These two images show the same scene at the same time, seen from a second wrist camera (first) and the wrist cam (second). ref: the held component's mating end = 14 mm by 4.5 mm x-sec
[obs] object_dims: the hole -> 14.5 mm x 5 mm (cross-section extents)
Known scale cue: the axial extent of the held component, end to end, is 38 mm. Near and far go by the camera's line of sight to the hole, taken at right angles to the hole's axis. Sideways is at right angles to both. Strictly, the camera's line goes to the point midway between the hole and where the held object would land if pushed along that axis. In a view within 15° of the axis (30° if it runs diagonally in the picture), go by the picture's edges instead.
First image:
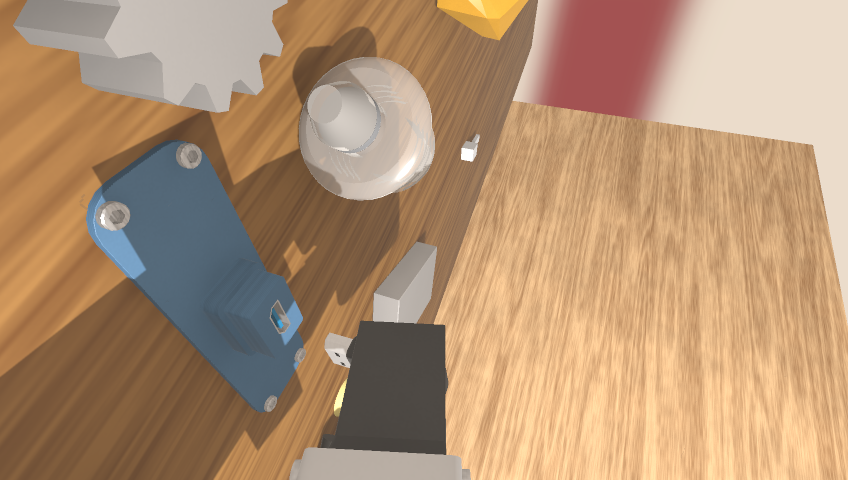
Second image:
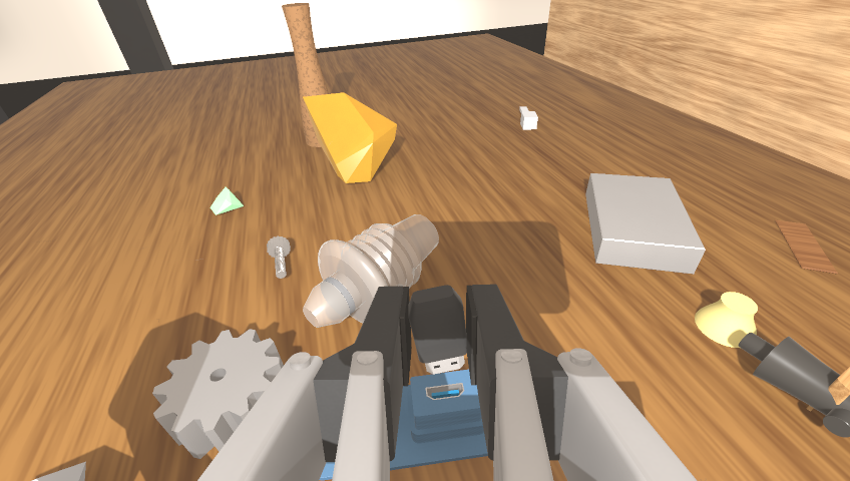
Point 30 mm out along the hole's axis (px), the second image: x=444, y=344
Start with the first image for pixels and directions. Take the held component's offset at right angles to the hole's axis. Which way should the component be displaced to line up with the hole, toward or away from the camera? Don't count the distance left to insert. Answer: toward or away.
away
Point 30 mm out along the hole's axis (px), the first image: x=359, y=345
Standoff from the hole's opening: 22 mm
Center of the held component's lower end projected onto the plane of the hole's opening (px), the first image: x=272, y=328
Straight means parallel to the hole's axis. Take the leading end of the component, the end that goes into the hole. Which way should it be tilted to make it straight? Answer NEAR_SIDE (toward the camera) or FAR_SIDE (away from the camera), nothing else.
NEAR_SIDE
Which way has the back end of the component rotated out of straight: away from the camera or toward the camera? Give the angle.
Toward the camera, 5.0°
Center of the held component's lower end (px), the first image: x=332, y=349
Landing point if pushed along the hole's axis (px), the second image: x=446, y=400
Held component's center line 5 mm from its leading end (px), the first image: x=345, y=353
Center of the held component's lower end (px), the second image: x=445, y=366
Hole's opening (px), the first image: x=279, y=319
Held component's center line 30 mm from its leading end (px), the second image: x=435, y=310
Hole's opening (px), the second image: x=445, y=391
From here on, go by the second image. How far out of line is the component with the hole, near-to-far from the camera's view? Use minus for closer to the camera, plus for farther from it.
-4 mm
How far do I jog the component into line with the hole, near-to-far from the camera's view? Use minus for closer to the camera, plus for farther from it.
+4 mm
